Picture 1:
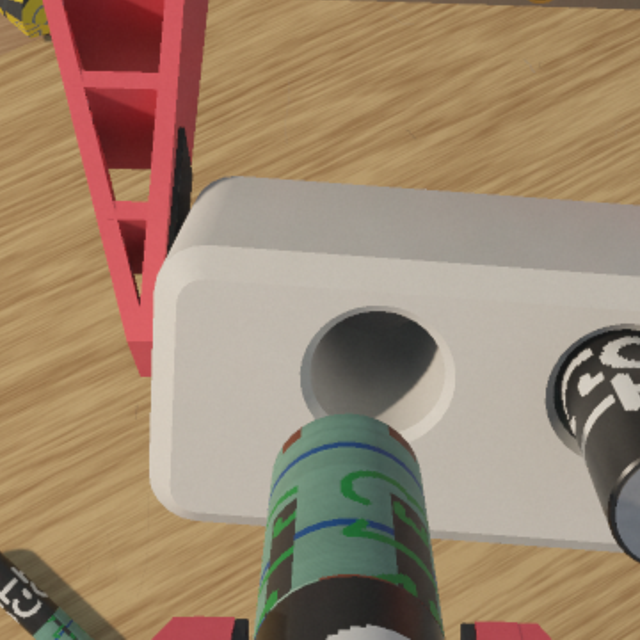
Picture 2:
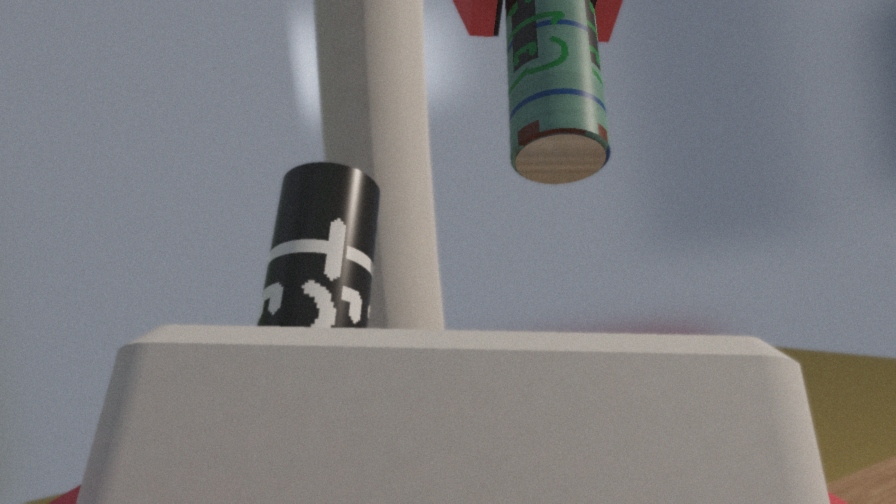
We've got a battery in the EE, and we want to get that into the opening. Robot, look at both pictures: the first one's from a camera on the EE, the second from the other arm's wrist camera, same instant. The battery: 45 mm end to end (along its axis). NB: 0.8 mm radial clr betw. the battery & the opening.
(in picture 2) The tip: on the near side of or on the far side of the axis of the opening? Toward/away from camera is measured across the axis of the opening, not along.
near side

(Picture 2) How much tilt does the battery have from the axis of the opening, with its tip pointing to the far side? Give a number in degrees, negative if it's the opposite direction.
+1

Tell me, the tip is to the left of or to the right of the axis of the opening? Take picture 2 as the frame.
right

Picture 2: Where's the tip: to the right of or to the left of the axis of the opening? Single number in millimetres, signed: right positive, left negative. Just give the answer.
+2.8

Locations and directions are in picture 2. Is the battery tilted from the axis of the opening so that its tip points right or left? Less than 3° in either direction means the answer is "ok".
ok

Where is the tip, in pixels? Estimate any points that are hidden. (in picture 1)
[346, 479]

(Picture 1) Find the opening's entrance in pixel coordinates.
[377, 378]

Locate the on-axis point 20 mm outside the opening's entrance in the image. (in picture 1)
[381, 497]

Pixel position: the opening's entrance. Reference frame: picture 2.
[539, 361]

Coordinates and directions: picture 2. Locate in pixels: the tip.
[560, 160]

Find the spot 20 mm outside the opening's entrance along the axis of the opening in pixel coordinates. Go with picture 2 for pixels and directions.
[533, 180]

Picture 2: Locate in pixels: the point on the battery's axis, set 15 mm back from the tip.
[552, 51]

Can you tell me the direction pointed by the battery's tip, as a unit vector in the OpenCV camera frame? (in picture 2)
[-0.01, 0.90, -0.43]

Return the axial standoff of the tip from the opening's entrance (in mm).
21.3 mm

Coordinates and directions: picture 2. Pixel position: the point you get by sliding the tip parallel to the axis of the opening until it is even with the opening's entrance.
[570, 355]

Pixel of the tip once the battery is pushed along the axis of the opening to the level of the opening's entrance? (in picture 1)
[349, 356]

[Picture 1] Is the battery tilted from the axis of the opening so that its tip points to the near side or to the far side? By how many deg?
far side, 1°

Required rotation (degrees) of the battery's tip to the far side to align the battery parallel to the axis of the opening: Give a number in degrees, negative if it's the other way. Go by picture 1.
-1
